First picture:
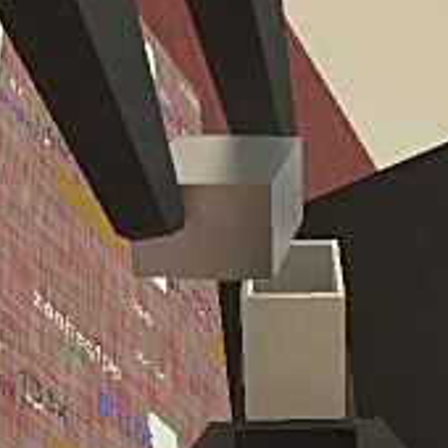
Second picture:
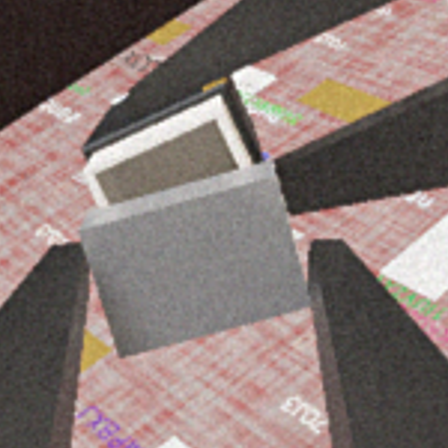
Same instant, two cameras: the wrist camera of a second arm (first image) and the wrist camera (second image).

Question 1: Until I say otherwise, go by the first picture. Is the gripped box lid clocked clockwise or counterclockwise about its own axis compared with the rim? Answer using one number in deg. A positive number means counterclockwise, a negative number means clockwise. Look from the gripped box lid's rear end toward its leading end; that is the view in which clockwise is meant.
-9
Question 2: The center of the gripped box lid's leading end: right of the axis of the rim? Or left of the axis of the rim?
left
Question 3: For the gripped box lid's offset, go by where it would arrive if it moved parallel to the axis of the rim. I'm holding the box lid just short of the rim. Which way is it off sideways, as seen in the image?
Left.
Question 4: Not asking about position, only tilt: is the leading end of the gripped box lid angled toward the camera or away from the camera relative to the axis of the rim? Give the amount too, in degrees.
toward, 1°
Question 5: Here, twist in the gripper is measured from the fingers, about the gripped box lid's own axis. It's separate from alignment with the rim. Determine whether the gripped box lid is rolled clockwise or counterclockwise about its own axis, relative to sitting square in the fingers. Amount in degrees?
counterclockwise, 16°
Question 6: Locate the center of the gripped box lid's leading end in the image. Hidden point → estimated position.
x=223, y=247
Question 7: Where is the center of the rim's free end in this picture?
x=292, y=267
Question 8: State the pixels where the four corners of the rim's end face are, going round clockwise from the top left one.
x=246, y=242, x=337, y=240, x=344, y=296, x=240, y=298
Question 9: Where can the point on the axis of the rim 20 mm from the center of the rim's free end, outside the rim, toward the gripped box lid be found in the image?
x=289, y=133
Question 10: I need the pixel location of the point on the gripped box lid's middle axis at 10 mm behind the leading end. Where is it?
x=220, y=180
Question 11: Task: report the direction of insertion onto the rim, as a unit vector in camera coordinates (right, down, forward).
[0.01, 0.92, 0.40]
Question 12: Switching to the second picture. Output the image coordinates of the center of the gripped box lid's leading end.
x=198, y=247
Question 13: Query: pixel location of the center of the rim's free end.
x=172, y=183
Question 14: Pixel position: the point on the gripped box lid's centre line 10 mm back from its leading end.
x=196, y=263
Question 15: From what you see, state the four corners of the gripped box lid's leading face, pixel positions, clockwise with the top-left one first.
x=89, y=211, x=272, y=159, x=307, y=281, x=127, y=331
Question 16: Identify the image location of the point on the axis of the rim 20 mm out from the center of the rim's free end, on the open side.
x=168, y=208
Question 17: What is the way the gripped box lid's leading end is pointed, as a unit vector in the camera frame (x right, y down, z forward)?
[0.03, -0.13, 0.99]
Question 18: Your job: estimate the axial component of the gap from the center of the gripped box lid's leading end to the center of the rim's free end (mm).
3 mm
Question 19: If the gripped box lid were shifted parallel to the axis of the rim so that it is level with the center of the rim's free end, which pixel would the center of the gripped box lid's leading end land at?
x=198, y=242
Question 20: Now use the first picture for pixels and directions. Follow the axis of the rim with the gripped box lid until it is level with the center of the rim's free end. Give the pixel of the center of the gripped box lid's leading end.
x=224, y=268
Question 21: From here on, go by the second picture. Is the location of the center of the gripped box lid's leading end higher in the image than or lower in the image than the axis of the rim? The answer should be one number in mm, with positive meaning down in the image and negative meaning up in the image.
9
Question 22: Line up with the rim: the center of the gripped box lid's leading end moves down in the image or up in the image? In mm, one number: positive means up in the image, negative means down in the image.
9
